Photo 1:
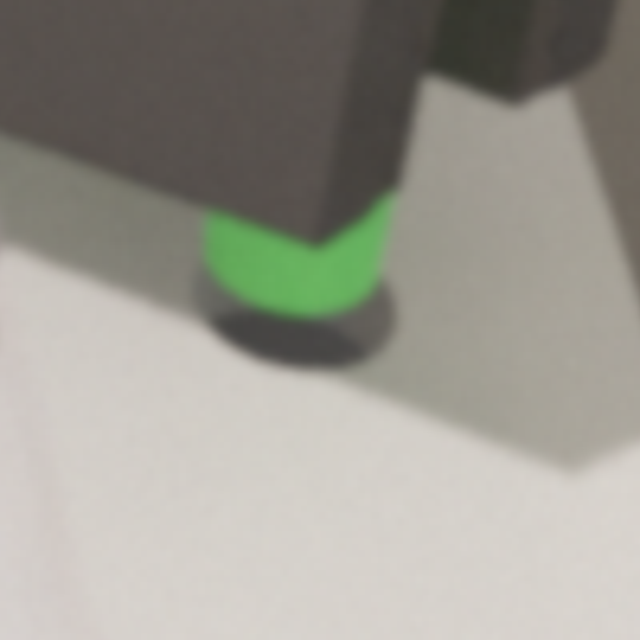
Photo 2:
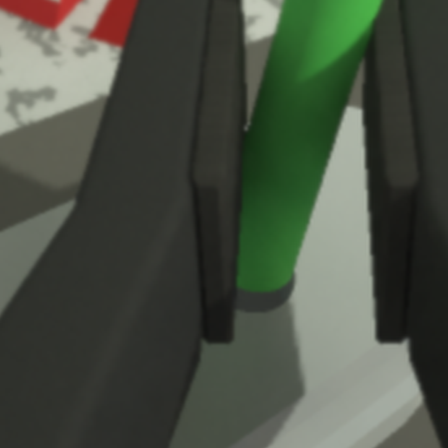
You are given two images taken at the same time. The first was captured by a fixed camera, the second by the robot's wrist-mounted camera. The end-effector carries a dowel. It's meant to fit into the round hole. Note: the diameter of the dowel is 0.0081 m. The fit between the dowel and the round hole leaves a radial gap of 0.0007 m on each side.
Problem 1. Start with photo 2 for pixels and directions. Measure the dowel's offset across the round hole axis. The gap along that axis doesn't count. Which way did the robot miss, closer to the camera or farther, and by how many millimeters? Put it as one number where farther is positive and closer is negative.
-0.6 mm
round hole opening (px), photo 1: [294, 302]
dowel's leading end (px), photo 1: [291, 252]
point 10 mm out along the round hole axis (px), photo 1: [327, 138]
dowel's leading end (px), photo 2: [254, 257]
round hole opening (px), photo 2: [248, 271]
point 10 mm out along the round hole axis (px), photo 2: [271, 196]
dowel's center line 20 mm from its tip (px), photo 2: [302, 98]
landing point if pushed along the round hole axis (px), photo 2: [248, 276]
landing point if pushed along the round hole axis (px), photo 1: [282, 296]
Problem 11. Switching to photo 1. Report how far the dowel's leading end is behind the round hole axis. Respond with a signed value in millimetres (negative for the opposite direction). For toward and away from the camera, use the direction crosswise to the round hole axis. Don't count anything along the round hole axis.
0.3
